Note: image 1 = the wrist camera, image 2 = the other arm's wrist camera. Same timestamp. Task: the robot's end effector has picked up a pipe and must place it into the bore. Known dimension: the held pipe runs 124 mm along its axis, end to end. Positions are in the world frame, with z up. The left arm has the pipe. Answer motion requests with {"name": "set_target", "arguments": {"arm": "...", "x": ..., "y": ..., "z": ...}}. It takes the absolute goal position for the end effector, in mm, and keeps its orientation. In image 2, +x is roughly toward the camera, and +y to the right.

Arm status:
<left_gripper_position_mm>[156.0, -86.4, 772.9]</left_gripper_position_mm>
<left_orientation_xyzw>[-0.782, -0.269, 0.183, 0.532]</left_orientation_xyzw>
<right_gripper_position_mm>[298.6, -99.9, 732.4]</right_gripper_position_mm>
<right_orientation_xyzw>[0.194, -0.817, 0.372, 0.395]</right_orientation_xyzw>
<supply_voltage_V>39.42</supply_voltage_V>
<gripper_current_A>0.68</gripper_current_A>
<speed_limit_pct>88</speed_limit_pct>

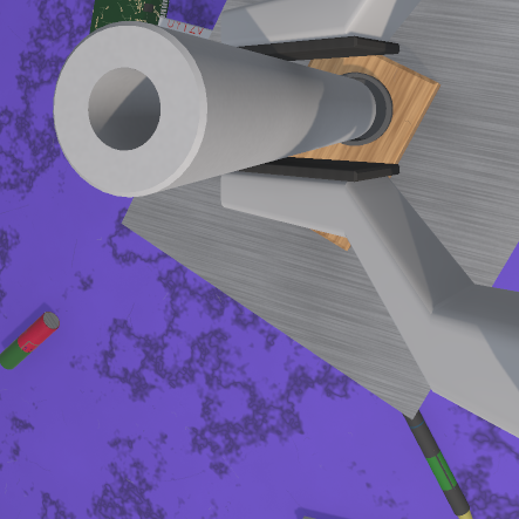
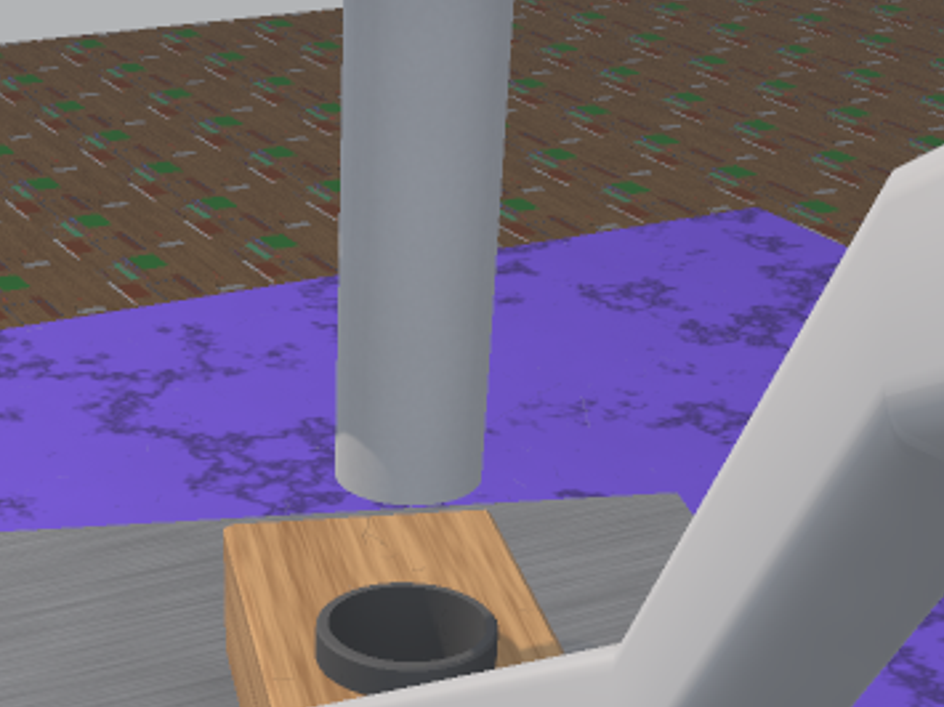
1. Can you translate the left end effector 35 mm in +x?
{"name": "set_target", "arguments": {"arm": "left", "x": 191.0, "y": -86.4, "z": 772.9}}
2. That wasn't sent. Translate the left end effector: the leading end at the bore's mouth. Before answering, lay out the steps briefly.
Now at [156.0, -86.4, 772.9]
Move by [-0.6, 0.8, -21.5]
x: 156.0 - 0.6 = 155.4
y: -86.4 + 0.8 = -85.6
z: 772.9 - 21.5 = 751.4
=> {"name": "set_target", "arguments": {"arm": "left", "x": 155.4, "y": -85.6, "z": 751.4}}
